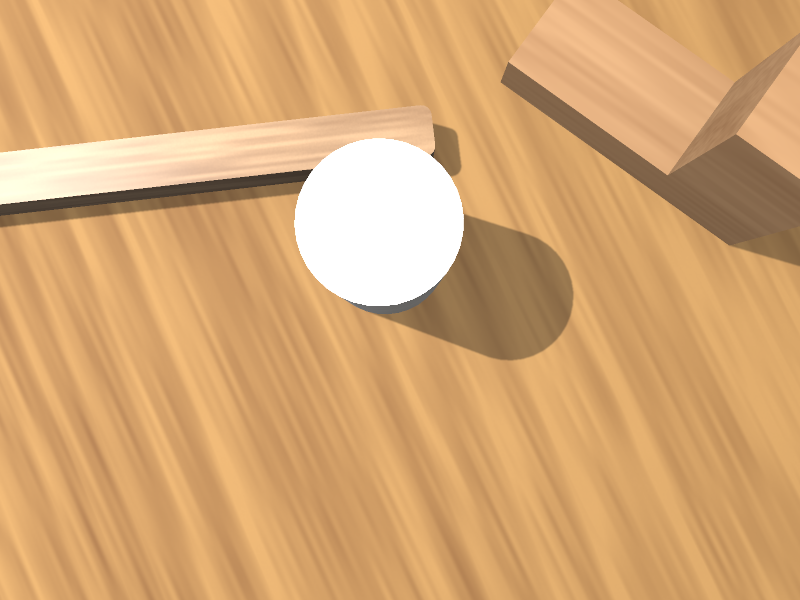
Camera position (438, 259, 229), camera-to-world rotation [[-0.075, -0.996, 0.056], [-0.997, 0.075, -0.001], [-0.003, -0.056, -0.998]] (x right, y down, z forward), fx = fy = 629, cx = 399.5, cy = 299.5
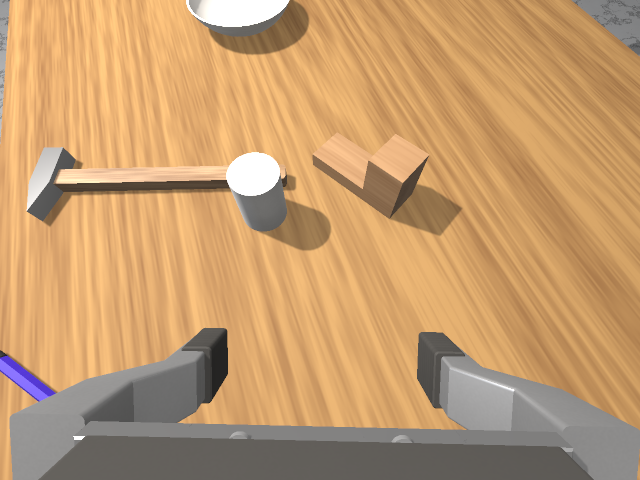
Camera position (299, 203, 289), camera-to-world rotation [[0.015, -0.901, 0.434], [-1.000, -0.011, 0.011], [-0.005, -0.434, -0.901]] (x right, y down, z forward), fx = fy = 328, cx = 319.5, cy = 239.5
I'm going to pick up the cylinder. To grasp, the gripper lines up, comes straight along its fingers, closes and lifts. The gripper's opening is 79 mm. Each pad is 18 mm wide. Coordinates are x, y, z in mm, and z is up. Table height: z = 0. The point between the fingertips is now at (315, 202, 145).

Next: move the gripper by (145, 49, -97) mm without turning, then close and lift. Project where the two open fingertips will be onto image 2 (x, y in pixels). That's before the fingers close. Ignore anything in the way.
(223, 192) and (313, 193)

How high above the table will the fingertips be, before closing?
47 mm

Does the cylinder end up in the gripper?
Yes.

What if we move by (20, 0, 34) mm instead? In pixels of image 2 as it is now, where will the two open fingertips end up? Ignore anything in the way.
(211, 280) and (436, 284)

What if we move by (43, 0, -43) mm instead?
(256, 284) and (389, 287)

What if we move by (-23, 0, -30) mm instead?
(237, 410) and (406, 414)

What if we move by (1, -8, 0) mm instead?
(246, 349) and (435, 353)

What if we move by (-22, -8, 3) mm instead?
(238, 413) and (446, 418)

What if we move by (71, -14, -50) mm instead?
(284, 247) and (405, 248)

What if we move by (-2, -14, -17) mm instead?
(266, 360) and (437, 364)

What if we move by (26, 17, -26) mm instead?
(215, 306) and (365, 309)
